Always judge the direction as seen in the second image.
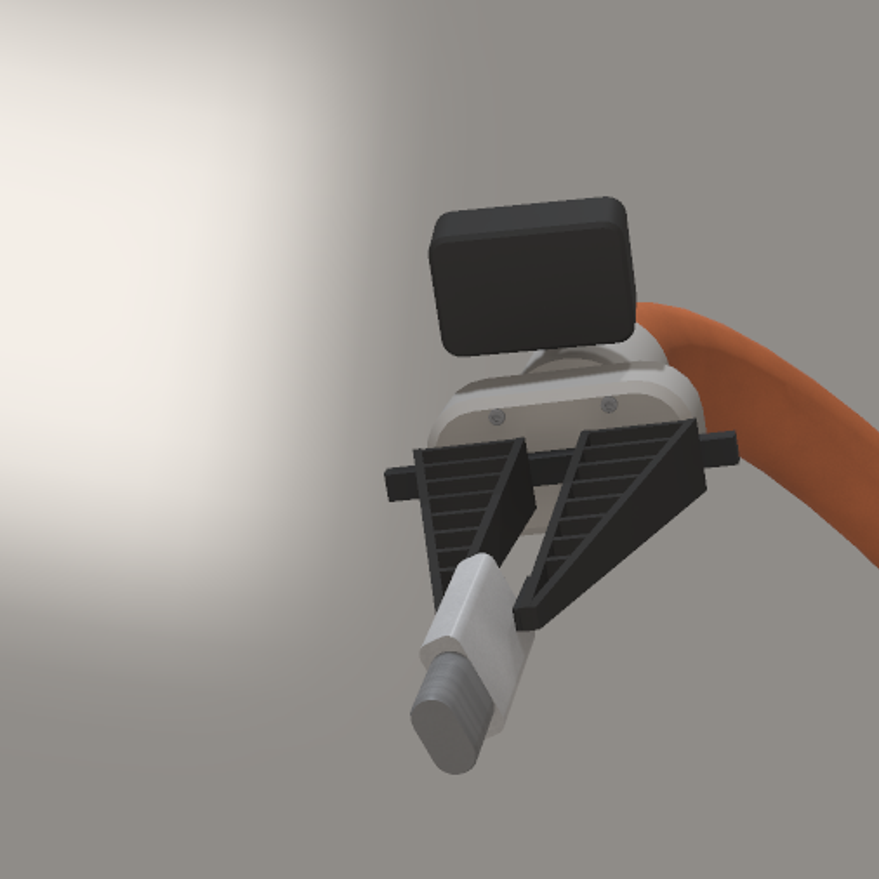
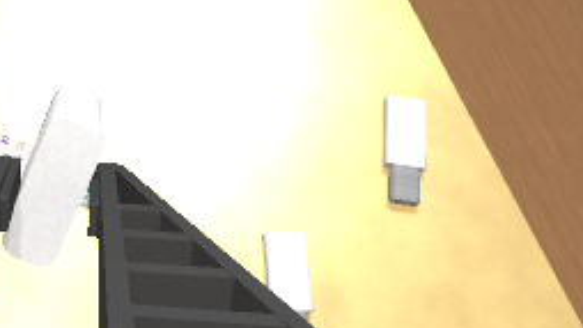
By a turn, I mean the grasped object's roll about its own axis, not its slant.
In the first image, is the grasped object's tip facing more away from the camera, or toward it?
toward
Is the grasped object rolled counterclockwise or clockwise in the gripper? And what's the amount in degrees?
clockwise, 19.5 degrees
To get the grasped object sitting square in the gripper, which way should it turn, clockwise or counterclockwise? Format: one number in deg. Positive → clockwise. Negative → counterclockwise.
-19.5
